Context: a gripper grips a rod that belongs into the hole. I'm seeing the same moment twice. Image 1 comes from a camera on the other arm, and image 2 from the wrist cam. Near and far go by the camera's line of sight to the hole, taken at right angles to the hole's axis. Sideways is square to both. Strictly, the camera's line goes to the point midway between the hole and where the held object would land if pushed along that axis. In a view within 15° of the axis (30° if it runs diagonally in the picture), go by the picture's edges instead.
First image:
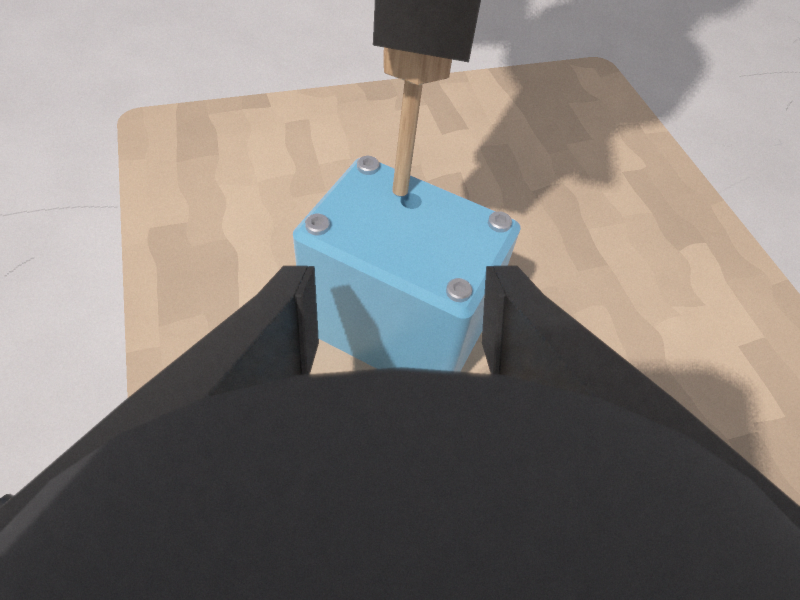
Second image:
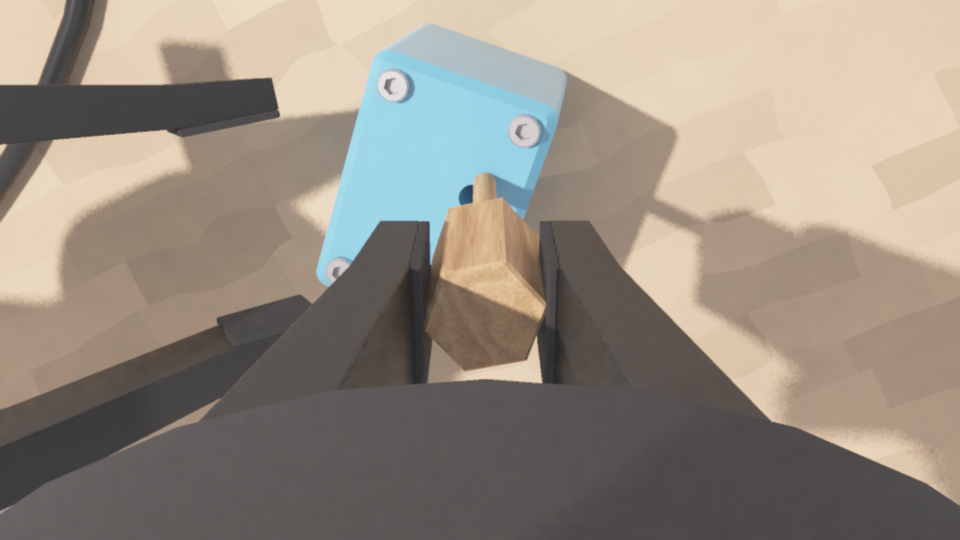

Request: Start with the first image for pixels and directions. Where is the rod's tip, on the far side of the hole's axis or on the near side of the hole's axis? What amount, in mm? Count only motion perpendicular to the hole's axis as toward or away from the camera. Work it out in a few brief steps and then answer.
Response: The first image: tip at [400, 191], hole at [411, 200]
The second image: tip at [484, 182], hole at [473, 198]
Let g be the gap along the axis, d the offset away from the first image's camera, and s the offset to the right in the first image
s ≈ -3.2 mm
In the first image it looks 2.1 mm out along the axis: 0.7 g + 0.71 d + 0.01 s = 2.1
In the second image it looks 0.7 mm across the axis (right is positive): 0.87 d + 0.49 s = 0.7
Solving: g = 0.4 mm, d = 2.6 mm
So: far side, 2.6 mm
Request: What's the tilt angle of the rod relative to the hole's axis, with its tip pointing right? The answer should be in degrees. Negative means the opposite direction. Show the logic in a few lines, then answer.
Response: Tip at [400, 191]
30 mm back along its center line: [412, 89]
If it were straight, that would be at [409, 97]
The difference has a component of 2.1 px right
At about 4.32 px/mm, that's 2.1 / 4.32 = 0.5 mm
Its rear end leans asin(0.5 / 30) = 1° that way, so its tip points left
So: -1
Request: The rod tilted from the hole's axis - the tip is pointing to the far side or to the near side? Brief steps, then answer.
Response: If it were straight, the rod would be seen about 46° from end-on
It's seen about 52° from end-on
Its rear end leans 52 - 46 = 6° to the far side, so its tip points to the near side
So: near side
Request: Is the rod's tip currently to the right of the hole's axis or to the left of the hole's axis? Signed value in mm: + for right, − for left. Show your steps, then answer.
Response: Tip at [400, 191], hole at [411, 200]
Gap along the axis ≈ 0.4 mm
Pushed straight in, it lands at [399, 192]
Its miss has a component of 12.0 px left
Scale that way ≈ 3.7 px/mm
Offset = 12.0 / 3.7 = 3.2 mm
So: -3.2
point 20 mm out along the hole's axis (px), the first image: [418, 142]
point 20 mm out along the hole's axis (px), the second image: [458, 231]
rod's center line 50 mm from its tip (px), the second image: [484, 280]
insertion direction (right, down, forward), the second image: [0.12, -0.36, 0.92]
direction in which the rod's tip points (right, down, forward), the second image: [0.00, -0.37, 0.93]
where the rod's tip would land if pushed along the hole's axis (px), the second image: [484, 182]
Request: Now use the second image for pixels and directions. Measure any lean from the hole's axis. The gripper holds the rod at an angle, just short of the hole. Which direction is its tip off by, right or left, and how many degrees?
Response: Left, 7 degrees
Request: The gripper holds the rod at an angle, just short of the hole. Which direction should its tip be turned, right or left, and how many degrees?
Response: Right, 7 degrees
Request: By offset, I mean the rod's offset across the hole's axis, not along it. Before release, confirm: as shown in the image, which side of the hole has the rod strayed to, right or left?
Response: Right
